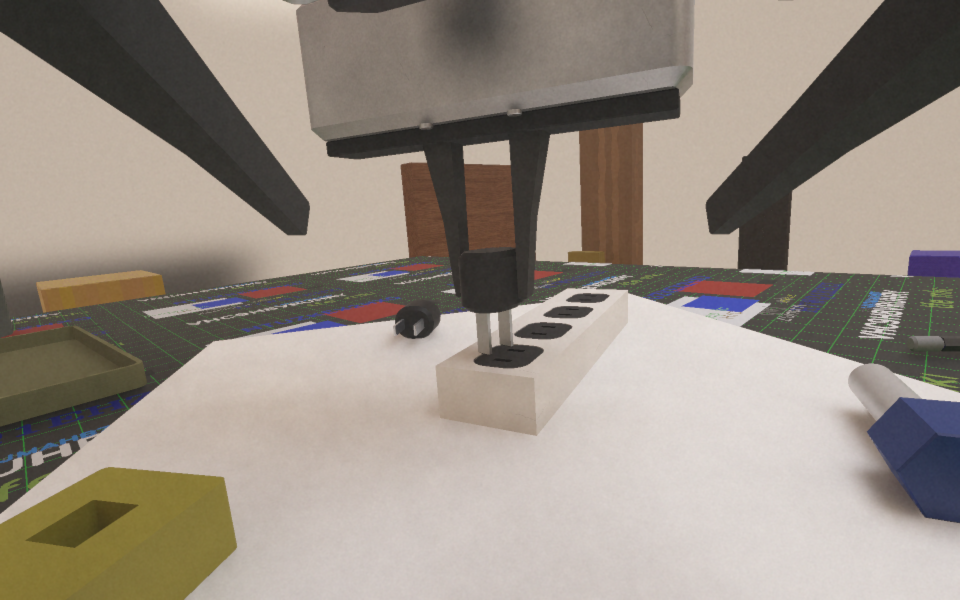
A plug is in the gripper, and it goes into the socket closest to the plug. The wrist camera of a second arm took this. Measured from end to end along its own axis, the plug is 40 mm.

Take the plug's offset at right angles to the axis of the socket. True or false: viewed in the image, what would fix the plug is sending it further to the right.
True

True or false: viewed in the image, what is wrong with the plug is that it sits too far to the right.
False

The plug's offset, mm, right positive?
-5.2 mm

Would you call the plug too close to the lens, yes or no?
No

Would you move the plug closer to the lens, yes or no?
Yes
